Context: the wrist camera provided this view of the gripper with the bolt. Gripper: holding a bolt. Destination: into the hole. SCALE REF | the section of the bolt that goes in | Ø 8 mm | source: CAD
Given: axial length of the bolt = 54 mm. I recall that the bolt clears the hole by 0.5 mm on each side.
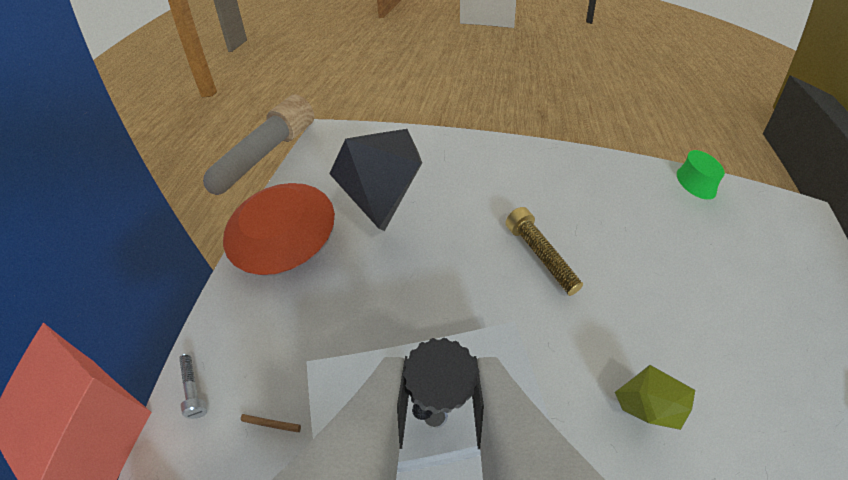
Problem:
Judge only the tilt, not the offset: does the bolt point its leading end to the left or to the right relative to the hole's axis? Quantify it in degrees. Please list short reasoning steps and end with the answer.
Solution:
Leading end at (422, 410)
50 mm back along its center line: (439, 377)
If it were straight, that would be at (414, 361)
The difference has a component of 24.7 px to the right
At about 3.84 px/mm, that's 24.7 / 3.84 = 6.4 mm
Its rear end leans asin(6.4 / 50) = 7° that way, so its leading end points to the left
Answer: Left, 7°

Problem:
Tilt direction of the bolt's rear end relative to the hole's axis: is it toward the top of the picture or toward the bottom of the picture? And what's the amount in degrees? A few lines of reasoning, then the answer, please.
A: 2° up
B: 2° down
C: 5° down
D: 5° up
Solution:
Leading end at (422, 410)
50 mm back along its center line: (439, 377)
If it were straight, that would be at (414, 361)
The difference has a component of 15.0 px toward the bottom of the picture
At about 3.52 px/mm, that's 15.0 / 3.52 = 4.3 mm
Its rear end leans asin(4.3 / 50) = 5° that way, so its leading end points toward the top of the picture
Answer: C

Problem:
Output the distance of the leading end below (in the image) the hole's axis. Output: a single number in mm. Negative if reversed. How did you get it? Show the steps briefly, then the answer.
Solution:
Leading end at (422, 410), hole at (434, 415)
Gap along the axis ≈ 12.9 mm
Pushed straight in, it lands at (423, 418)
Its miss has a component of 2.2 px toward the bottom of the picture
Scale that way ≈ 2.3 px/mm
Offset = 2.2 / 2.3 = 1.0 mm
Answer: 1.0
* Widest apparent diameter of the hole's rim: 22 px
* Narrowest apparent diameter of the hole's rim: 20 px
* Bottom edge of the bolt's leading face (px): (422, 420)
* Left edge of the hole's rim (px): (423, 416)
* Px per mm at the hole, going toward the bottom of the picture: 2.3
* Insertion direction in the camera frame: [0.04, 0.64, 0.76]
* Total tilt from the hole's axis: 9°
